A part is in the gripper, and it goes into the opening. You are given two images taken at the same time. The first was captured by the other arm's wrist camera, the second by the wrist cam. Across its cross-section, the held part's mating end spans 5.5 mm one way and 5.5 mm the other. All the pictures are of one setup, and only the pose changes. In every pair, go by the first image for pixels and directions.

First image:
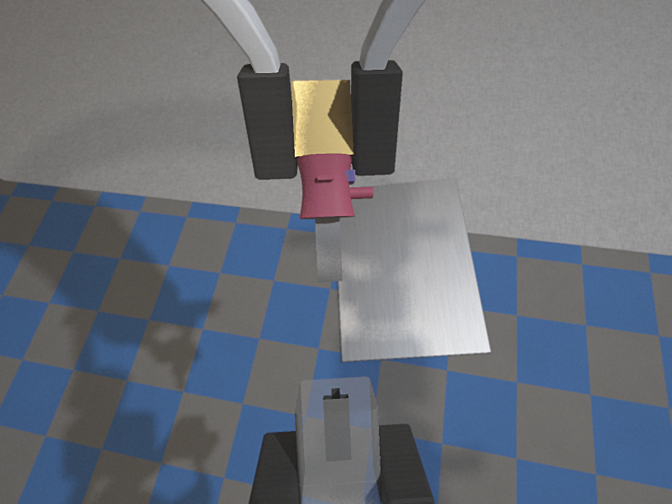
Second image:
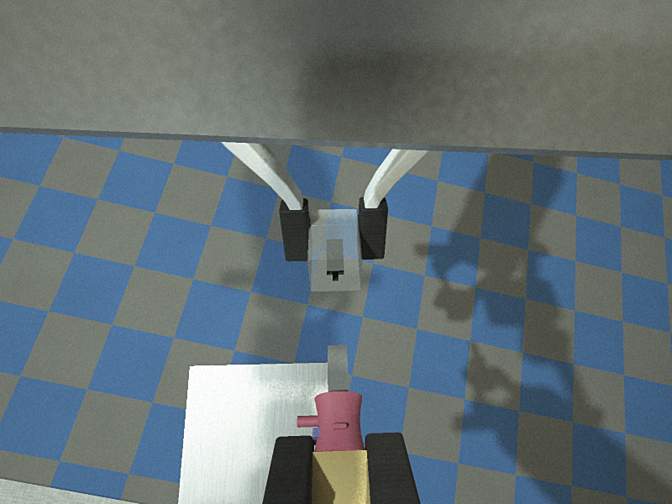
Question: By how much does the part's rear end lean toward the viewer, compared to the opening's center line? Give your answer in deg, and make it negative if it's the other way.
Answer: 0.0
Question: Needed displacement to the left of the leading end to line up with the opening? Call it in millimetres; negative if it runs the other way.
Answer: 0
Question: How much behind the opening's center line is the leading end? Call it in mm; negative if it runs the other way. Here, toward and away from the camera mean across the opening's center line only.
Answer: 0
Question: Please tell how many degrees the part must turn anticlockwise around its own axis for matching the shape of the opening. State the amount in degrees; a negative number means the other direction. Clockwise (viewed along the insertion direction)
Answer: 0.0
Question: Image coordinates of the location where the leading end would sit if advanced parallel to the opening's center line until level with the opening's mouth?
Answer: x=335, y=393
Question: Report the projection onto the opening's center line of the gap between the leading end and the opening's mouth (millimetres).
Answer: 27 mm

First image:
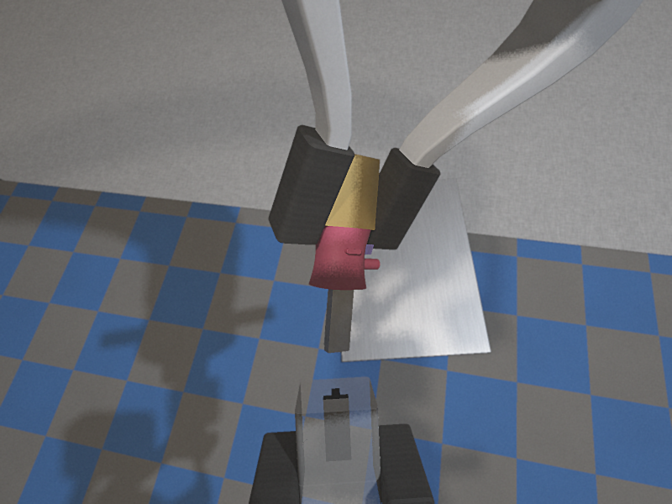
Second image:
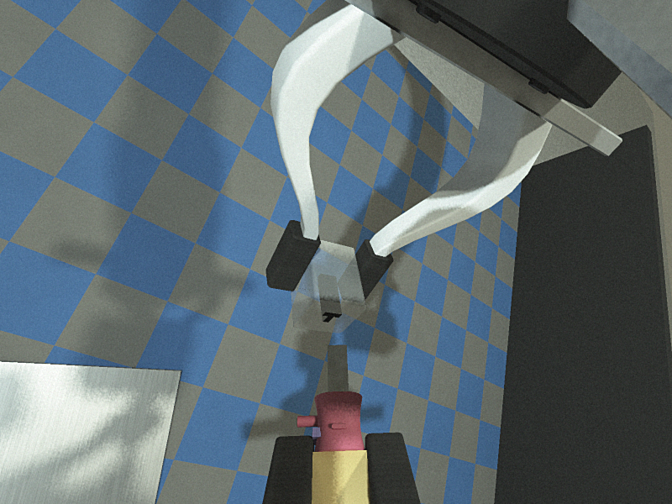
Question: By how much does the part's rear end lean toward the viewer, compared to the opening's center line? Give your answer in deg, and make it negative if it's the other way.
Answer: -0.6
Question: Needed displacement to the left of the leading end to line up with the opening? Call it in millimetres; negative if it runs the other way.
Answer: 0
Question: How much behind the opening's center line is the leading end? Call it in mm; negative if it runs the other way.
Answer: -2
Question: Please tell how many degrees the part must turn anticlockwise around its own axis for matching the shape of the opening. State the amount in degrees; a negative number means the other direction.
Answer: -28.9
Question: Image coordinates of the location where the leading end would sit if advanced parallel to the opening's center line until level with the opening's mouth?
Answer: x=335, y=396
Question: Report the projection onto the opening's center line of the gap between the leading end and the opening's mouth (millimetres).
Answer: 11 mm

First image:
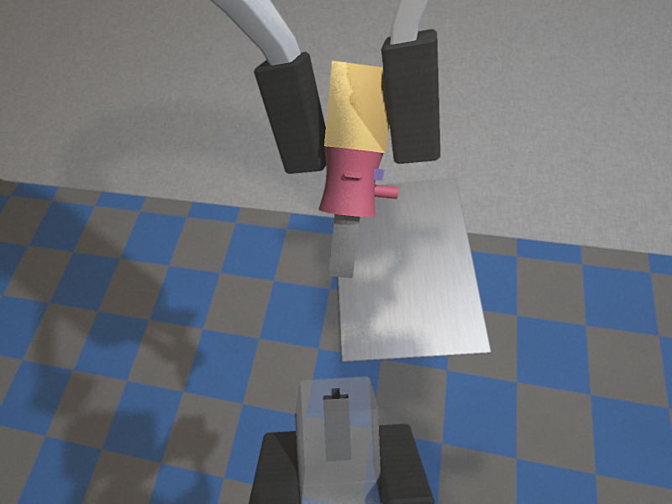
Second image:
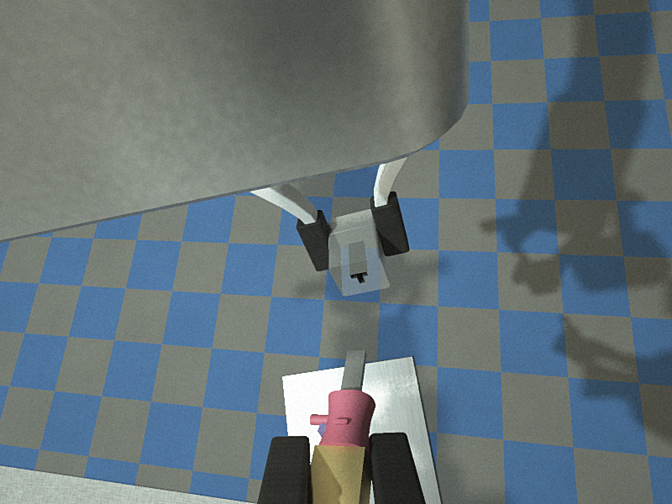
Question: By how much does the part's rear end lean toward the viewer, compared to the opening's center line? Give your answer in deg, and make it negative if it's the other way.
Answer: 10.9
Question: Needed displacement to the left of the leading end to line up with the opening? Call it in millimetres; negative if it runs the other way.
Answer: 2
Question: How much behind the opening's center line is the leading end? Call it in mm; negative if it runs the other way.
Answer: 0
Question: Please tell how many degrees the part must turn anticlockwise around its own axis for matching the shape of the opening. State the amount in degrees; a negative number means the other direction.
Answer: -0.7
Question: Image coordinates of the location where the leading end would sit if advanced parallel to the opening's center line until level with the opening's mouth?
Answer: x=345, y=392
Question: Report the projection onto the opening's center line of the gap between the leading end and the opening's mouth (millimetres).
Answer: 28 mm
